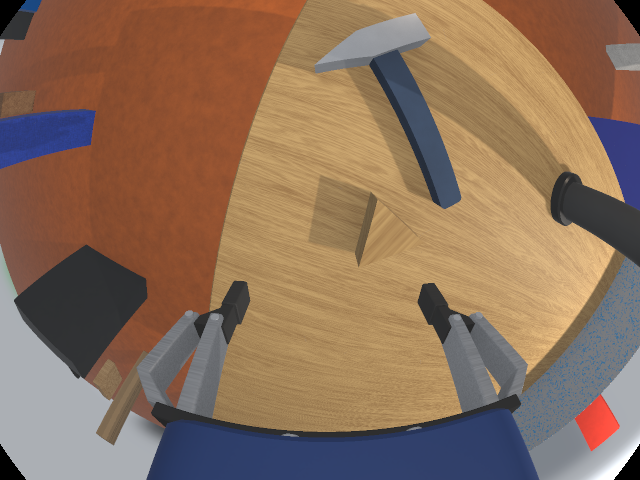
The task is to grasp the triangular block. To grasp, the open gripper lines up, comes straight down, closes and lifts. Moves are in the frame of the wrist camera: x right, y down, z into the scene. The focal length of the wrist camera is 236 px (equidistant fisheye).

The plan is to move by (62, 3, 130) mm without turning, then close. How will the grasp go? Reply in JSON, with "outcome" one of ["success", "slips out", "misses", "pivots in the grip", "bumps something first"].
{"outcome": "misses"}

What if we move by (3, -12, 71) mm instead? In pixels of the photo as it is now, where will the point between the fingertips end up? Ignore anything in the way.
(334, 263)

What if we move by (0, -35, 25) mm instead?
(334, 237)
